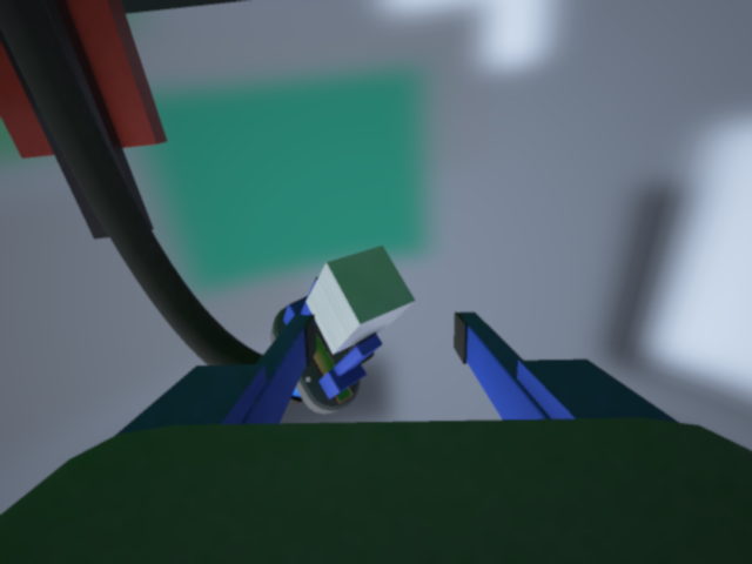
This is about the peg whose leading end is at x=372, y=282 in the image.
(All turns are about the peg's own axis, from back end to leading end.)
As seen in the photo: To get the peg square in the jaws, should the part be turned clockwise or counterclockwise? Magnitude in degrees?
4.5° counterclockwise
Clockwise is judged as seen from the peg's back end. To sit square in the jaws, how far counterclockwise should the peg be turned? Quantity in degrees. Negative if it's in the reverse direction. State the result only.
-4.5
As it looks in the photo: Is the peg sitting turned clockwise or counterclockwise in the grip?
Clockwise
